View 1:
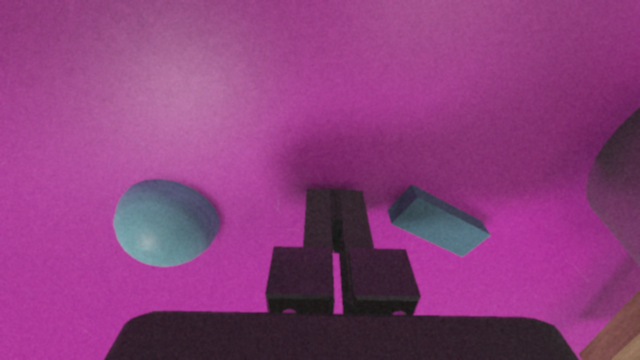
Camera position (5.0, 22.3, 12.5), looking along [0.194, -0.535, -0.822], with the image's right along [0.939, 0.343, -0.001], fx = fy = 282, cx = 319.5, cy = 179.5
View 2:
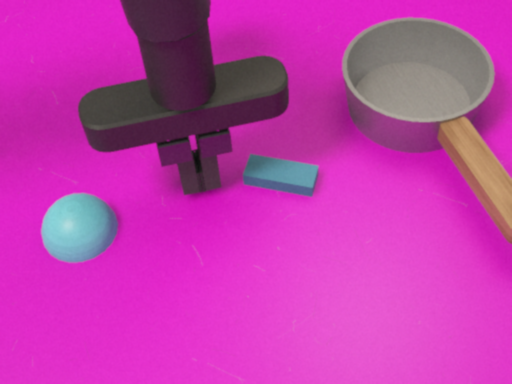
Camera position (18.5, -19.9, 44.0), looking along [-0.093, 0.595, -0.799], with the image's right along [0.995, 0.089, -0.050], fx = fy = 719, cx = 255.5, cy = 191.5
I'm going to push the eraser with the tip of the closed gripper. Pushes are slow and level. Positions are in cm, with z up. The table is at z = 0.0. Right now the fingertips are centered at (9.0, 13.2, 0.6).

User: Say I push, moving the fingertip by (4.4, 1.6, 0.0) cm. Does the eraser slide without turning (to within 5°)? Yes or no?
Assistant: No

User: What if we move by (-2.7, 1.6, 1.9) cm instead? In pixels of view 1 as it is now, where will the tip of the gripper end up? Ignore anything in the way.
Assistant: (291, 191)

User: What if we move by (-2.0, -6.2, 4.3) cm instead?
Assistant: (258, 333)
